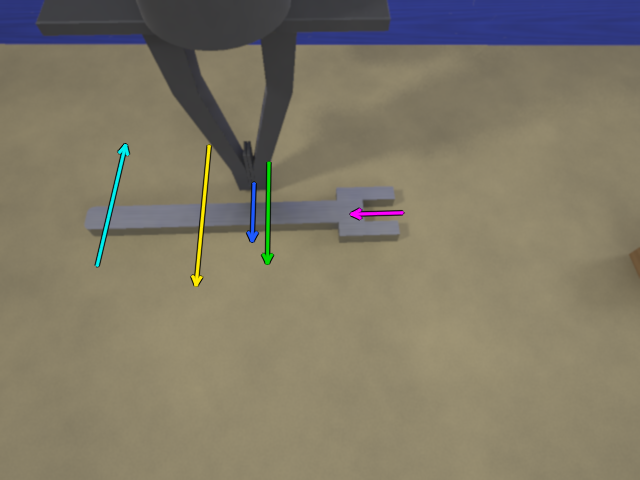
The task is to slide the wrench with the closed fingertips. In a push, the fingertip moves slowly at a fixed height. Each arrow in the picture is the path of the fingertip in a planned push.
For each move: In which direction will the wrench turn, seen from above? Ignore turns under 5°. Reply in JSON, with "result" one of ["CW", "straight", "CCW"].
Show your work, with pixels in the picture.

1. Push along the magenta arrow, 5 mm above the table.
Center of mass: [258, 217]
Path: [402, 212] to [352, 214]
The line of the push goes through the center of mass.
That leaves almost no lever to turn it.
Answer: {"result": "straight"}
